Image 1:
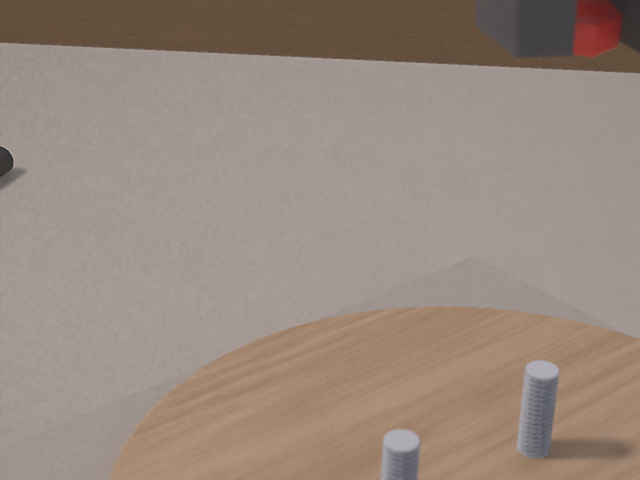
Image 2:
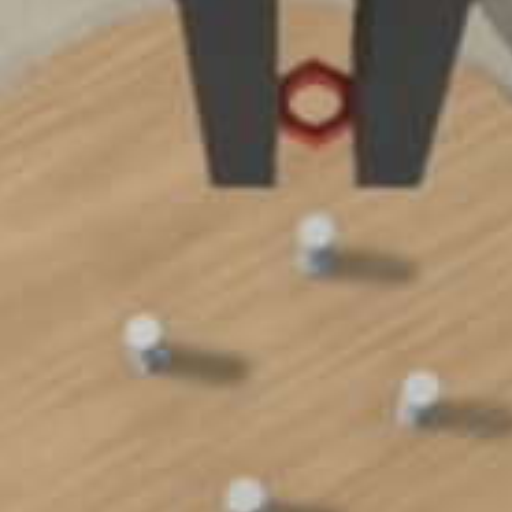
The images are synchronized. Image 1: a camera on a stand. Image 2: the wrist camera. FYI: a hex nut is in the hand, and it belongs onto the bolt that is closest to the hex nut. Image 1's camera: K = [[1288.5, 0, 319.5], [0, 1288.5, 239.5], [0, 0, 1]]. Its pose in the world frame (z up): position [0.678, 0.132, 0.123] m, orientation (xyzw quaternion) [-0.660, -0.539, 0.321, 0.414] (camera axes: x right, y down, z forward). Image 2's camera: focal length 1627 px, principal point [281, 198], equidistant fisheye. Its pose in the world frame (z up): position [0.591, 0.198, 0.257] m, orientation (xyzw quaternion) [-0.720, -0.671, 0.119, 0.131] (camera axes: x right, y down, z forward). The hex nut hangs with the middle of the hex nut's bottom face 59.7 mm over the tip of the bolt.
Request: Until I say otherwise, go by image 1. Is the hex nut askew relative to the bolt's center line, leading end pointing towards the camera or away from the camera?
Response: Away
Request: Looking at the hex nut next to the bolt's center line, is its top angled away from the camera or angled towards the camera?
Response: Towards
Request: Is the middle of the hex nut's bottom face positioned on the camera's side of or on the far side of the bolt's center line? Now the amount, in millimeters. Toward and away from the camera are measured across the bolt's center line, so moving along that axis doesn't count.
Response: Camera's side, 4 mm
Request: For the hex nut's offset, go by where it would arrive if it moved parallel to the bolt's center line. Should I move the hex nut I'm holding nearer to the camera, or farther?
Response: I should move it farther.
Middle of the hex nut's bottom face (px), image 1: [580, 42]
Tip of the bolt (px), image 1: [542, 368]
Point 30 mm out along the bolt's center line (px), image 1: [561, 211]
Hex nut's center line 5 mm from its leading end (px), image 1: [584, 10]
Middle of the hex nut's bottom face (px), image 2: [315, 109]
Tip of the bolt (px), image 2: [316, 230]
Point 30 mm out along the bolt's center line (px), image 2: [321, 164]
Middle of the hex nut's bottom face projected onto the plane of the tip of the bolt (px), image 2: [306, 253]
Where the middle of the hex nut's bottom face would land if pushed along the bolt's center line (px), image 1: [539, 382]
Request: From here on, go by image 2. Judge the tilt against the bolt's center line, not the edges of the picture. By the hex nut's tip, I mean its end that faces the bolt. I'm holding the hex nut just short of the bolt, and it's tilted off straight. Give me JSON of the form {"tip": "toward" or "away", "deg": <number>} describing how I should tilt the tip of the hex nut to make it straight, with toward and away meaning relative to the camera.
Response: {"tip": "toward", "deg": 6.9}
